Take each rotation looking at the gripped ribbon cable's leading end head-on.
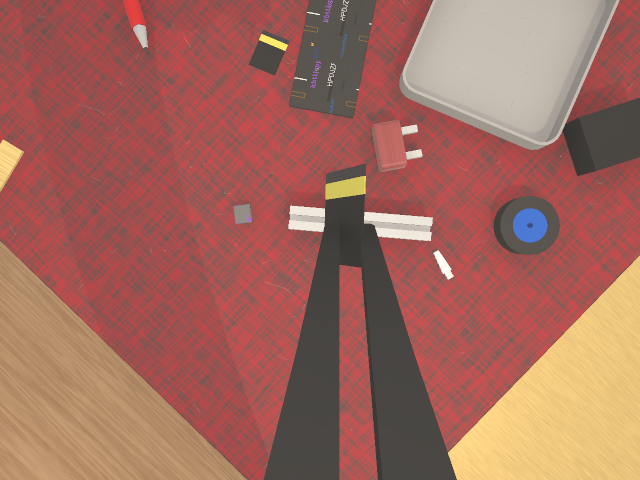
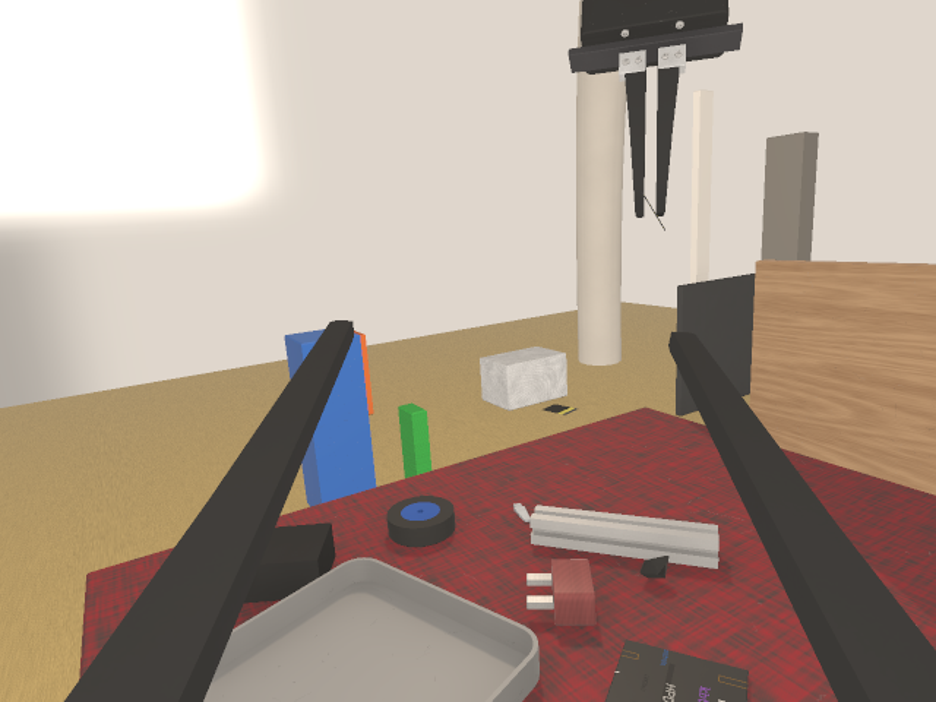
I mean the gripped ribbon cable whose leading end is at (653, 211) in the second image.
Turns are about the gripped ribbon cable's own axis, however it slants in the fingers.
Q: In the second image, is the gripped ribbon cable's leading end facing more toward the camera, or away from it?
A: toward
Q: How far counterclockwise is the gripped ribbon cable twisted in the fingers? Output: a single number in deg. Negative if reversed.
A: 30
